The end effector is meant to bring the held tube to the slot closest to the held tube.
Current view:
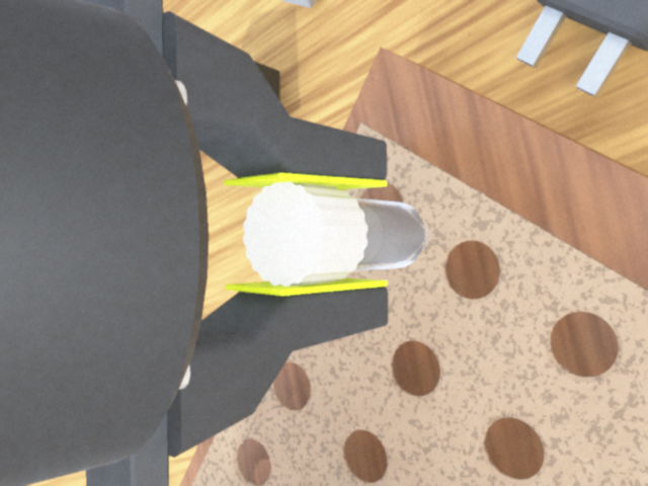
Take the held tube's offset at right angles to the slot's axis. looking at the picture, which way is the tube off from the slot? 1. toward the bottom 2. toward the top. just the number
2

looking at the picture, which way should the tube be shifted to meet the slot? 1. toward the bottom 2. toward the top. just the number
1

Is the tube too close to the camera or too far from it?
Too far

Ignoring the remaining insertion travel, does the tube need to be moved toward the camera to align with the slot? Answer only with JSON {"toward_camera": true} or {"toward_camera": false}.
{"toward_camera": true}

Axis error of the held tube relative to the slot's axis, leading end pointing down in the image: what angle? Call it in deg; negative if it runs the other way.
0

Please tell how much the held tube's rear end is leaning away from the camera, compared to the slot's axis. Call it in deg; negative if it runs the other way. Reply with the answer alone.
0

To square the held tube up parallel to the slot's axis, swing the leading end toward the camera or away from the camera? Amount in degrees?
0°
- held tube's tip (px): (423, 235)
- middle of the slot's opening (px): (470, 270)
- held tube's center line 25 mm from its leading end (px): (368, 234)
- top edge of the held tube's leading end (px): (423, 227)
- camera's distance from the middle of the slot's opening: 17.9 cm
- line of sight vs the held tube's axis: 28°
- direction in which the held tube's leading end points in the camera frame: [0.60, 0.00, 0.80]
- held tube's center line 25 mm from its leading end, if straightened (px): (368, 235)
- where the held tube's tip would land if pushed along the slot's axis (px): (464, 235)
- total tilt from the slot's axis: 0°
